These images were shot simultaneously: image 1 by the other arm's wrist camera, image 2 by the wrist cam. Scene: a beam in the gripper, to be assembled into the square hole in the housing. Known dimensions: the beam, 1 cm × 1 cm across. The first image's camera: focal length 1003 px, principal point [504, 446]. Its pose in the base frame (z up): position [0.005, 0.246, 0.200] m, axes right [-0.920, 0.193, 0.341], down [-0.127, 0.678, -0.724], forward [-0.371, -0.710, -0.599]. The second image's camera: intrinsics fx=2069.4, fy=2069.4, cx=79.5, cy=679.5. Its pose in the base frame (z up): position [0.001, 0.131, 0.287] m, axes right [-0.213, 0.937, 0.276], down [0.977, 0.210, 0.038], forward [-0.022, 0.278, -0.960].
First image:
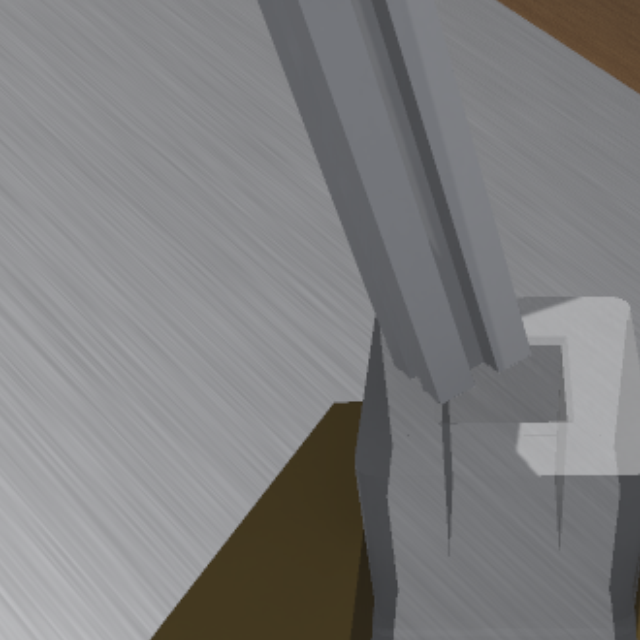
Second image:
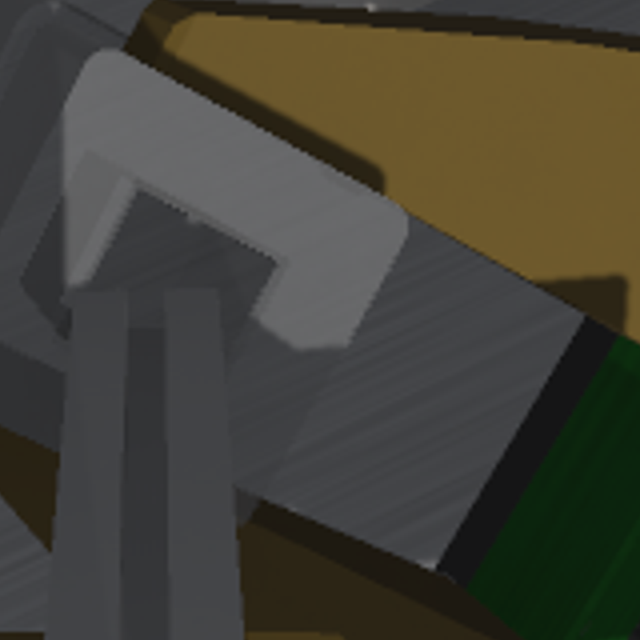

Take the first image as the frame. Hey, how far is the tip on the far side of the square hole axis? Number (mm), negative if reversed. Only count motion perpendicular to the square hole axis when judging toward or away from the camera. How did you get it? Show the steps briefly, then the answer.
The first image: tip at [461, 360], square hole at [503, 377]
The second image: tip at [148, 356], square hole at [172, 301]
Let g be the gap along the axis, d the offset away from the first image's camera, and s the offset to the right in the first image
s ≈ -4.1 mm
In the first image it looks 1.7 mm out along the axis: 0.77 g + 0.64 d + 0.02 s = 1.7
In the second image it looks 1.4 mm out along the axis: 0.31 g - 0.91 d - 0.27 s = 1.4
Solving: g = 2.0 mm, d = 0.4 mm
=> 0.4
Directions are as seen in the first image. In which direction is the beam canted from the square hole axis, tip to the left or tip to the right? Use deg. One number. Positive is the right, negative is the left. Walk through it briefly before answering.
Tip at [461, 360]
30 mm back along its center line: [358, 44]
If it were straight, that would be at [449, 47]
The difference has a component of 93.9 px to the left
At about 13.07 px/mm, that's 93.9 / 13.07 = 7.2 mm
Its back end leans asin(7.2 / 30) = 14° that way, so its tip points to the right
=> 14
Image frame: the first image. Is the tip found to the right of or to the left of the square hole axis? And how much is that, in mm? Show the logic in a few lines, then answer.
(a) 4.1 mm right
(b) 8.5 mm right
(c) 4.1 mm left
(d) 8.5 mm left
Tip at [461, 360], square hole at [503, 377]
Gap along the axis ≈ 2.0 mm
Pushed straight in, it lands at [462, 376]
Its miss has a component of 41.8 px to the left
Scale that way ≈ 10.31 px/mm
Offset = 41.8 / 10.31 = 4.1 mm
=> c
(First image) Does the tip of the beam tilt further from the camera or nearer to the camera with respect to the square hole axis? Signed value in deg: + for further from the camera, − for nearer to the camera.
-7
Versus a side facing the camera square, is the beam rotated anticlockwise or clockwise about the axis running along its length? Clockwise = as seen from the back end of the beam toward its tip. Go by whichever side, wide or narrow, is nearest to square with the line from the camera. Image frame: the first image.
anticlockwise
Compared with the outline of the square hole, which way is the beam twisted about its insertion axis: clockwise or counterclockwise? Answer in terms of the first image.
It's twisted counterclockwise.
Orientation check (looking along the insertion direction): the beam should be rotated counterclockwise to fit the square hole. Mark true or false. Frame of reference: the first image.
False
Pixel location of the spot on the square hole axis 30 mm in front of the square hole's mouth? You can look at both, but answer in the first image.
[503, 74]
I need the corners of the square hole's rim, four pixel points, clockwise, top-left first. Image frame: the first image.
[445, 340], [561, 340], [567, 417], [441, 418]
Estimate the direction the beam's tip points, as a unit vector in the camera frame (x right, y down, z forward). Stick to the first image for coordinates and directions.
[0.24, 0.77, 0.59]
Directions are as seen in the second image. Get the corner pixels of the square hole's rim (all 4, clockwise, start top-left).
[140, 189], [280, 263], [202, 408], [62, 339]
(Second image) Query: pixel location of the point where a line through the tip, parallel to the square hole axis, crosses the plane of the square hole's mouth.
[142, 350]
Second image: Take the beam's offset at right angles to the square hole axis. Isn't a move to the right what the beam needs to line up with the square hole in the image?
Yes
